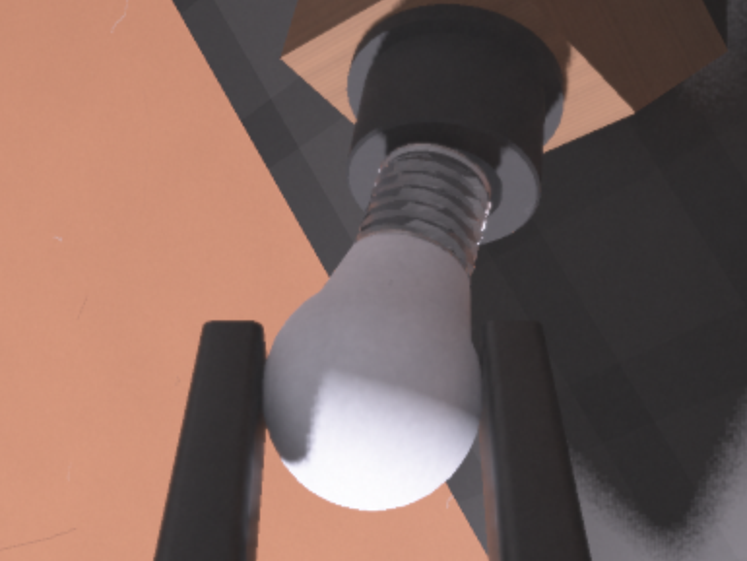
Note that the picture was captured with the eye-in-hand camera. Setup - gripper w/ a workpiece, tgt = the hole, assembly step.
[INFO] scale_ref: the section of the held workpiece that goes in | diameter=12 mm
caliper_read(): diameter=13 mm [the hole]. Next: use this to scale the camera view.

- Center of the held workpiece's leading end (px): (436,180)
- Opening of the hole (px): (441,187)
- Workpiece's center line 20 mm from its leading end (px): (385,346)
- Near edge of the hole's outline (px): (447,146)
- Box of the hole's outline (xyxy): [381, 145, 503, 226]
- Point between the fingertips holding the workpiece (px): (372,355)
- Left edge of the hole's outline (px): (381,178)
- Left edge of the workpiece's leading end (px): (382,167)
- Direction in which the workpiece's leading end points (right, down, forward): [0.27, -0.64, 0.72]
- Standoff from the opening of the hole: 2.4 mm
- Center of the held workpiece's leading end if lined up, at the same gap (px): (439,204)

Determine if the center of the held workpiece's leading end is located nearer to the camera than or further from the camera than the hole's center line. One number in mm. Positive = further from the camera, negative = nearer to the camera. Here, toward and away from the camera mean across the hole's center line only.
-3.8

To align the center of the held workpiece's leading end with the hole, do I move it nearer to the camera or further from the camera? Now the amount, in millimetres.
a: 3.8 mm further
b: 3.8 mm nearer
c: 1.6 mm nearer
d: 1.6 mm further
a

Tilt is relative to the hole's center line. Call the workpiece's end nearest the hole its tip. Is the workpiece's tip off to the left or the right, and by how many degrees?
The right, 6.9°
